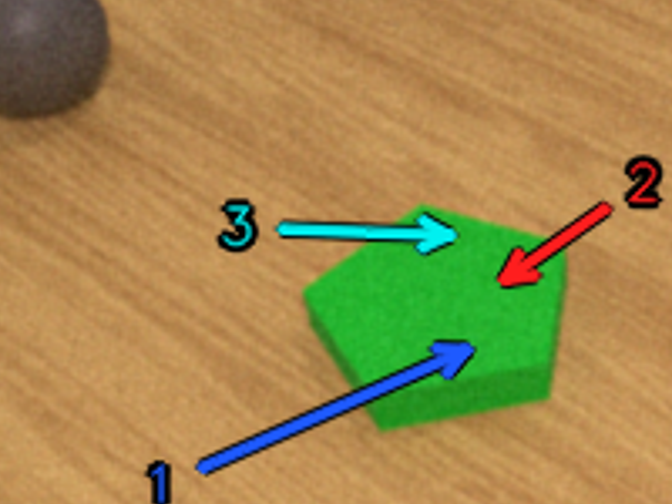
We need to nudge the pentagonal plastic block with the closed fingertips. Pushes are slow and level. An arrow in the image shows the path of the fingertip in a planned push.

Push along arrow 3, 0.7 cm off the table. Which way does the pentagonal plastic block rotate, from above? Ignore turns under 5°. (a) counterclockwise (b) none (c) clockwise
c

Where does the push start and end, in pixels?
From (282, 229) to (449, 235)
